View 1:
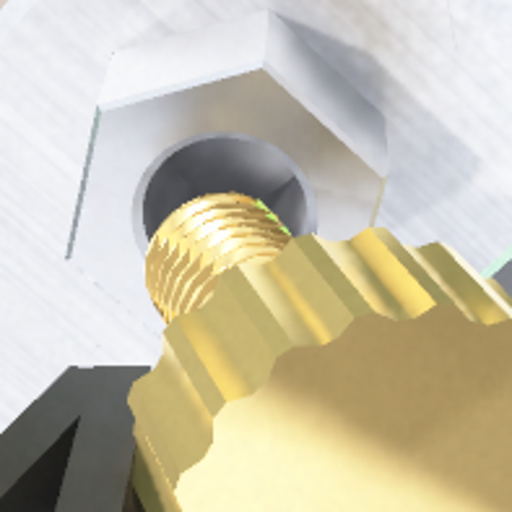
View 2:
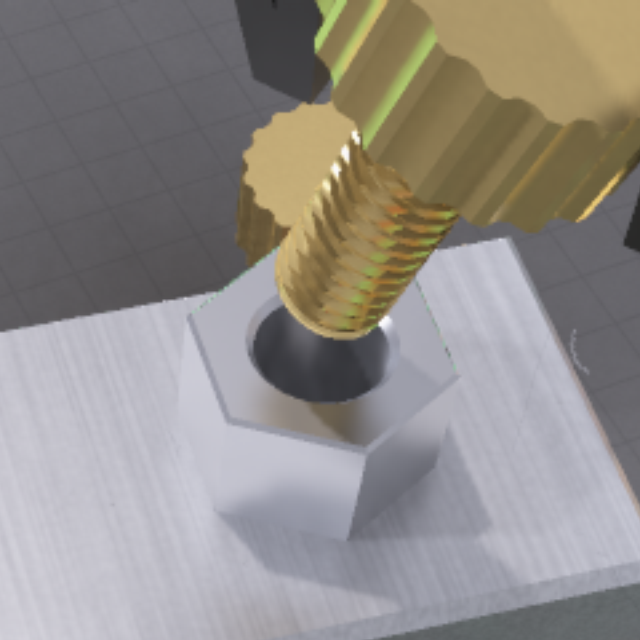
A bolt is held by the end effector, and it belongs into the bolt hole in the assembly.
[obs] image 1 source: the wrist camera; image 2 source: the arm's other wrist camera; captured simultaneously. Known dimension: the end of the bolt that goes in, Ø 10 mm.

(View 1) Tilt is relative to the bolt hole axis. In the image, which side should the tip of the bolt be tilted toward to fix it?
Right
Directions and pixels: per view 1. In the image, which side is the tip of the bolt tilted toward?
Left
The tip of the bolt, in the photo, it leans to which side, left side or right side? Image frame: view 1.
left
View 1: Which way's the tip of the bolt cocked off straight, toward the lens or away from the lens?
Away
